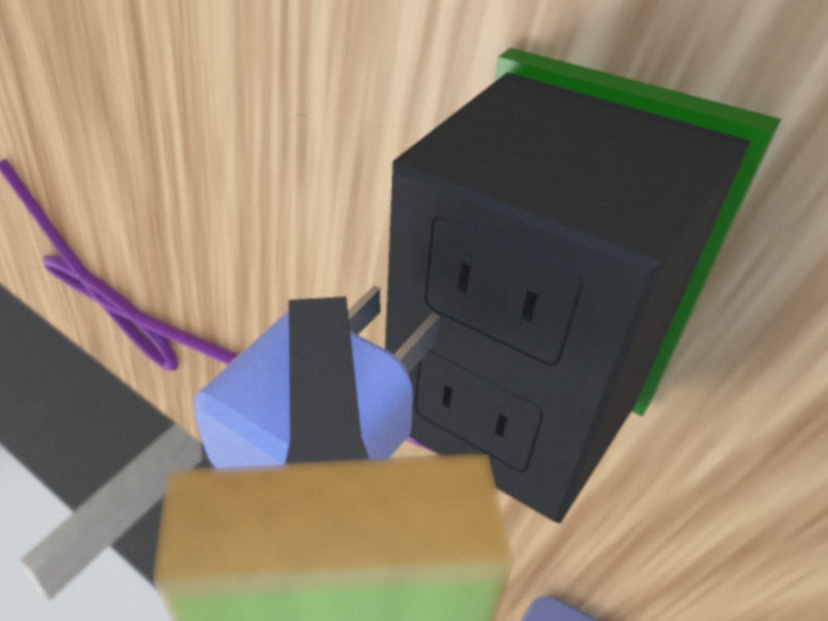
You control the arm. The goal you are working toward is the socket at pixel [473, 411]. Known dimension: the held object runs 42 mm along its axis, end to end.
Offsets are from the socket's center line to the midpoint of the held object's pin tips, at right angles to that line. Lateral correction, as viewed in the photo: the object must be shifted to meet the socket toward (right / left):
Right
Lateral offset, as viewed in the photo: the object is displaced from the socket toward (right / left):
Left
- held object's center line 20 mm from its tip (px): (340, 380)
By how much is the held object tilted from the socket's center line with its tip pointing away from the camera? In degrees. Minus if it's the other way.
-2
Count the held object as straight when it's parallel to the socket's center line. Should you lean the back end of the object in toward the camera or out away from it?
toward
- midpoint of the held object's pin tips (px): (406, 311)
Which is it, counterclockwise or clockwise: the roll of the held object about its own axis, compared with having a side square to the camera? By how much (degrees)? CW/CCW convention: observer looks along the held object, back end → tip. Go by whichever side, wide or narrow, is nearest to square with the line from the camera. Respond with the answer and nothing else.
28 degrees counterclockwise
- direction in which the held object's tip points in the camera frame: [0.63, -0.60, 0.49]
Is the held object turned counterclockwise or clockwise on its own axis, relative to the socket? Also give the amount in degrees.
0 degrees
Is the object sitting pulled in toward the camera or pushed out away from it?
Pulled in toward the camera, 20.1 mm.
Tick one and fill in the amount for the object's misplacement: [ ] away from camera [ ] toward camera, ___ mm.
Toward camera, 20.1 mm
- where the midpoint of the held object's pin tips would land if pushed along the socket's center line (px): (429, 288)
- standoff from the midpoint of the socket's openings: 7.7 mm
